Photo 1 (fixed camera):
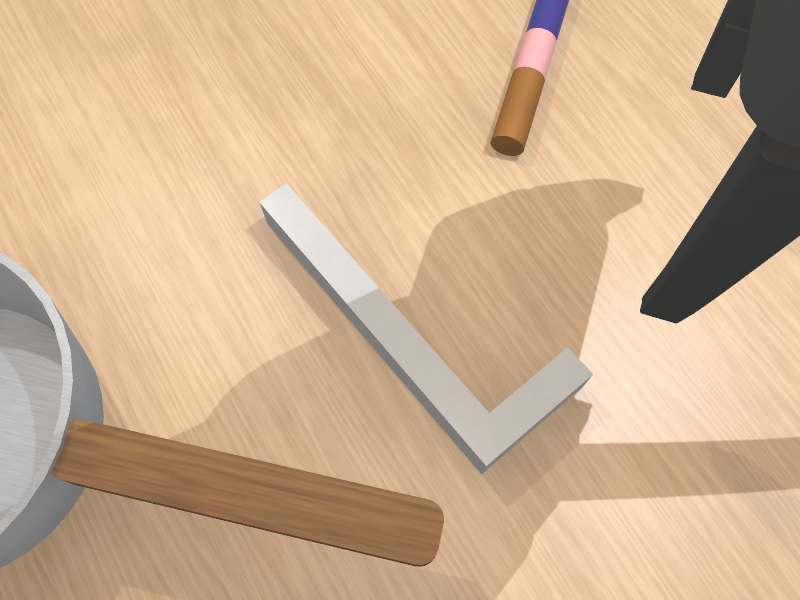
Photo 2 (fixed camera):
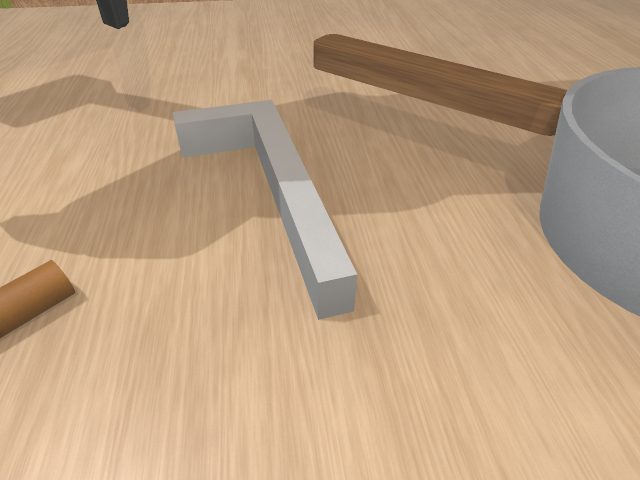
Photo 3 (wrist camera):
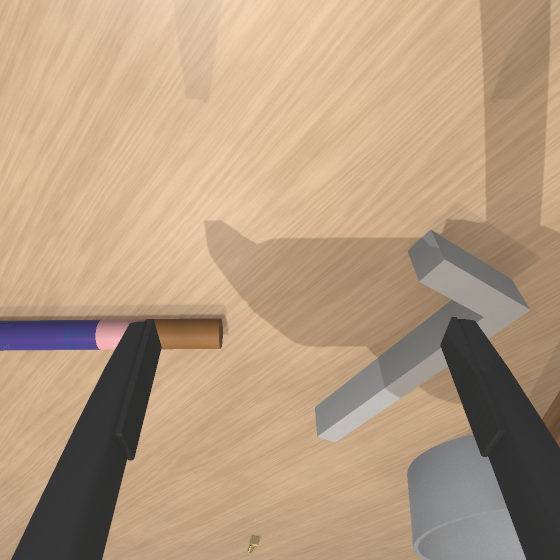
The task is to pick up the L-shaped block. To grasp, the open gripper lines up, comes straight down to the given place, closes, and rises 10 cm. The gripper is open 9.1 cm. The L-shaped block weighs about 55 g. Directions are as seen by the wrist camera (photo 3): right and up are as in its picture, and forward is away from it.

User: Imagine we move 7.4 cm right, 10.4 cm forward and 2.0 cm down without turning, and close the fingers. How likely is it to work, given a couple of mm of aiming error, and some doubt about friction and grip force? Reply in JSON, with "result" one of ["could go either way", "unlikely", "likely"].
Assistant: {"result": "likely"}

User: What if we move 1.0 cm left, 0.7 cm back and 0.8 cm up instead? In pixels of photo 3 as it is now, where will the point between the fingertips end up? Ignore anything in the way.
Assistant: (268, 307)

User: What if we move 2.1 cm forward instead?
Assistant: (299, 324)
